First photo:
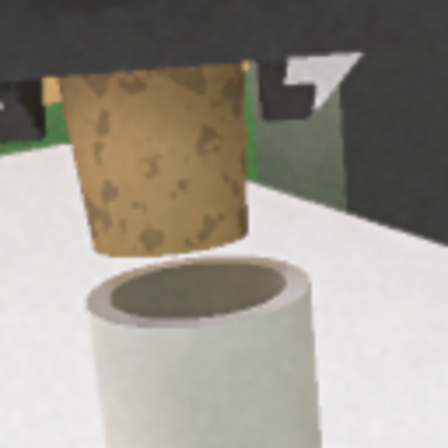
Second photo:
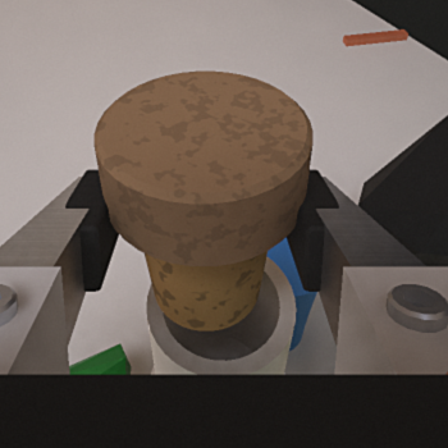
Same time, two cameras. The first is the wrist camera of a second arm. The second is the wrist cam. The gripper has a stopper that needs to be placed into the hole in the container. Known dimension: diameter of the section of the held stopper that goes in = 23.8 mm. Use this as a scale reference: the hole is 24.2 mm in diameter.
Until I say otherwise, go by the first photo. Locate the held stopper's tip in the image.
[171, 240]
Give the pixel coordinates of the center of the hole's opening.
[198, 289]
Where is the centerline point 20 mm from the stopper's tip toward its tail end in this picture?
[153, 88]
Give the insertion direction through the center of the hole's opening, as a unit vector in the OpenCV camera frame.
[0.08, 0.94, 0.34]
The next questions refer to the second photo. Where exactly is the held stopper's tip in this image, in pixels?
[206, 283]
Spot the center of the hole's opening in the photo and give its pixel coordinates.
[220, 302]
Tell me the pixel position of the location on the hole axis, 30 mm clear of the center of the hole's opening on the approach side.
[224, 206]
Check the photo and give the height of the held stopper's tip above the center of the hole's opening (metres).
0.0071 m
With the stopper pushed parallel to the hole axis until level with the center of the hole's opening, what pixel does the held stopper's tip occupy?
[206, 302]
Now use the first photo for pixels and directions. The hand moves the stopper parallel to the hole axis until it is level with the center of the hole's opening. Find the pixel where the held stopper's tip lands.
[176, 291]
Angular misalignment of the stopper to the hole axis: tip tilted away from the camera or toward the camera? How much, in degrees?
toward, 5.0°
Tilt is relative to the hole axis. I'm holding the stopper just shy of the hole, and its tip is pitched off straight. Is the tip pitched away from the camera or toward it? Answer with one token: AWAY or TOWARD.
TOWARD
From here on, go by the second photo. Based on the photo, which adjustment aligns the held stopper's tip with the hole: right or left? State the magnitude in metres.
right, 0.0029 m
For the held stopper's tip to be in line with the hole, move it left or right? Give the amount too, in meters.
right, 0.0029 m
